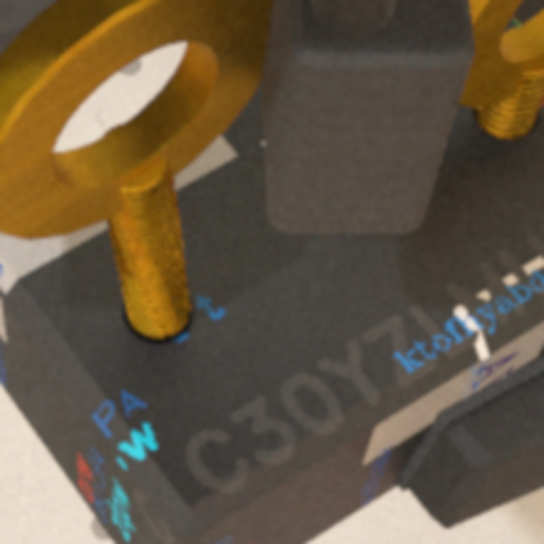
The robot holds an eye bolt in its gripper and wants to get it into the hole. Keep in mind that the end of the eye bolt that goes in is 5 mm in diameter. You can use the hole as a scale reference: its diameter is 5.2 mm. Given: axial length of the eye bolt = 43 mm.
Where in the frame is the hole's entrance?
[158, 312]
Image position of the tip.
[159, 308]
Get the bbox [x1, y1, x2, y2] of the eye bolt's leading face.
[128, 279, 190, 337]
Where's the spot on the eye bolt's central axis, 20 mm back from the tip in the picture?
[138, 195]
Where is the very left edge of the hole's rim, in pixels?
[125, 311]
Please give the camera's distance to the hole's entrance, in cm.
12.4 cm
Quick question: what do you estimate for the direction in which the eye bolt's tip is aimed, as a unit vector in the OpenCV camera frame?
[0.09, 0.26, 0.96]
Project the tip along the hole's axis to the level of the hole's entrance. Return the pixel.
[159, 312]
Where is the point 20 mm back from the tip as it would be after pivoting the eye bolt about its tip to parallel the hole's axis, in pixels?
[166, 153]
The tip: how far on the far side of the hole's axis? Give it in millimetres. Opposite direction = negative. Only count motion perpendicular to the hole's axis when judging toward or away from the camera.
0.0
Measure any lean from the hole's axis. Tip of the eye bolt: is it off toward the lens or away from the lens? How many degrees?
Away from the lens, 9°
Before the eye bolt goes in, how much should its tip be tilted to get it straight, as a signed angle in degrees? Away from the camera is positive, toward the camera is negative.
-9°
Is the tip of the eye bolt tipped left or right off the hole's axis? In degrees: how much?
right, 5°
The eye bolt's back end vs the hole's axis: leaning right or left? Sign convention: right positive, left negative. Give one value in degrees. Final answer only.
-5
